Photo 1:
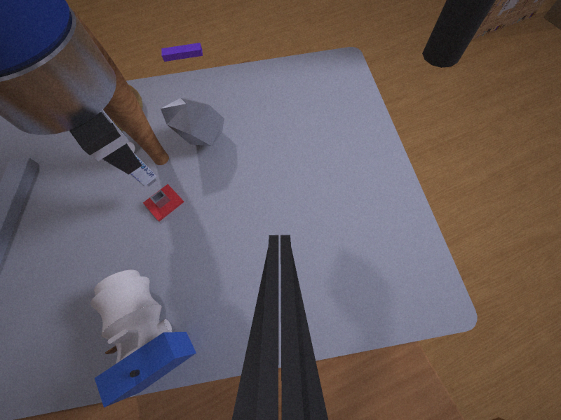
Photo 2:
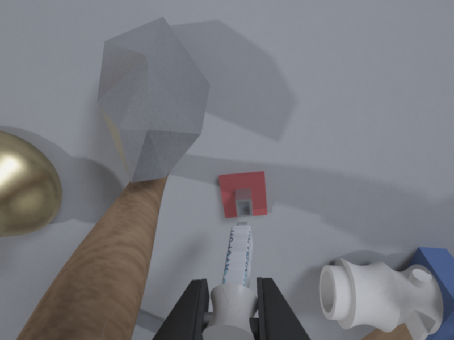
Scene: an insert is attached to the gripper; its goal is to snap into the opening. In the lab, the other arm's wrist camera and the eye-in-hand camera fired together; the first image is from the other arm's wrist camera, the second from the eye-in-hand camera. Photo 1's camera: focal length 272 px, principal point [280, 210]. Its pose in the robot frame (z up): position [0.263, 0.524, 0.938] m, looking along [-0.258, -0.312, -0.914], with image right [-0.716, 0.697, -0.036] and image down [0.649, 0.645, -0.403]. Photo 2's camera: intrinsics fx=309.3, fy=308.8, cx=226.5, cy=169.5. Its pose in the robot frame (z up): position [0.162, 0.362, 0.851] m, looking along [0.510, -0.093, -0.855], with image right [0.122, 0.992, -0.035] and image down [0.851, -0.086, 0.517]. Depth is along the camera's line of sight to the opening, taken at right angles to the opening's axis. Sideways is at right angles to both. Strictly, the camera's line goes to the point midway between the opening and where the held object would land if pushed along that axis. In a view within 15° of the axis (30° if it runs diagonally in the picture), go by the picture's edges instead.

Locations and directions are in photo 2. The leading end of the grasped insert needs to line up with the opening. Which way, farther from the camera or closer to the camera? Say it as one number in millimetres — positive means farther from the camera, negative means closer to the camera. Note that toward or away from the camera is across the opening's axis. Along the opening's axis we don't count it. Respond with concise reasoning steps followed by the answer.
Photo 2: tip at [243, 227], opening at [244, 208]
Photo 1: tip at [151, 181], opening at [157, 196]
Let g be the gap along the axis, d the offset away from photo 2's camera, and s the offset to the right in photo 2
s ≈ -0.7 mm
In photo 2 it looks 9.7 mm out along the axis: 0.62 g + 0.79 d = 9.7
In photo 1 it looks 4.9 mm across the axis (right is positive): -0.99 d - 0.13 s = 4.9
Solving: g = 21.8 mm, d = -4.9 mm
Final answer: 4.9
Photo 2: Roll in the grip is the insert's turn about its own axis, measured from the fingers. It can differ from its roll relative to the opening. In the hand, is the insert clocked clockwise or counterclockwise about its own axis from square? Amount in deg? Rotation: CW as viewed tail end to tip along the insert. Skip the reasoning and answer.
4 degrees counterclockwise
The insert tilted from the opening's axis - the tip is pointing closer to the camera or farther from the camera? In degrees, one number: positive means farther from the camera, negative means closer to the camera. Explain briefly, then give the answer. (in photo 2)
Tip at [243, 227]
50 mm back along its center line: [231, 324]
If it were straight, that would be at [244, 320]
The difference has a component of 4.4 px farther from the camera
At about 1.63 px/mm, that's 4.4 / 1.63 = 2.7 mm
Its tail end leans asin(2.7 / 50) = 3° that way, so its tip points closer to the camera
Final answer: -3
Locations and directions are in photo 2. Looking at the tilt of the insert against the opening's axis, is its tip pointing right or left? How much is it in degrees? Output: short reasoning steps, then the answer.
Tip at [243, 227]
50 mm back along its center line: [231, 324]
If it were straight, that would be at [244, 320]
The difference has a component of 13.2 px left
At about 2.72 px/mm, that's 13.2 / 2.72 = 4.9 mm
Its tail end leans asin(4.9 / 50) = 6° that way, so its tip points right
Final answer: 6 degrees right
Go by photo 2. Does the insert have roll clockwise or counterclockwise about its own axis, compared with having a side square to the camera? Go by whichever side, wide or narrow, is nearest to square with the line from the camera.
Counterclockwise
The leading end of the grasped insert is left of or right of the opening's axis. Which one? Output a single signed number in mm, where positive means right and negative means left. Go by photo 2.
-0.7
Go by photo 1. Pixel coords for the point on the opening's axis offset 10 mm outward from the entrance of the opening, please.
[153, 191]
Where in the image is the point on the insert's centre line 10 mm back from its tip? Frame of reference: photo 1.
[144, 175]
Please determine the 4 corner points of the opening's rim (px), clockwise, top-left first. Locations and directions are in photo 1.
[151, 197], [160, 191], [163, 195], [155, 201]
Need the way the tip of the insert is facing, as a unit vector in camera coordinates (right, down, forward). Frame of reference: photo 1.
[0.14, 0.44, 0.89]
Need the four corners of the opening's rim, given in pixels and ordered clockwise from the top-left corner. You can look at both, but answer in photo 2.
[237, 202], [248, 201], [250, 214], [239, 215]
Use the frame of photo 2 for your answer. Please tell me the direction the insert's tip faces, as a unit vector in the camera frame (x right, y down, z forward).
[0.13, -0.56, 0.82]
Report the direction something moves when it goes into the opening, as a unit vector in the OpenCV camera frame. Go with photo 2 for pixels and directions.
[0.04, -0.52, 0.85]
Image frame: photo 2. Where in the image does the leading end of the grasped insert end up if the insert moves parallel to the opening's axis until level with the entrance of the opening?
[242, 201]
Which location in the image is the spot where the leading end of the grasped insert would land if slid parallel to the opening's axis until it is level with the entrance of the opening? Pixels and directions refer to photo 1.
[162, 193]
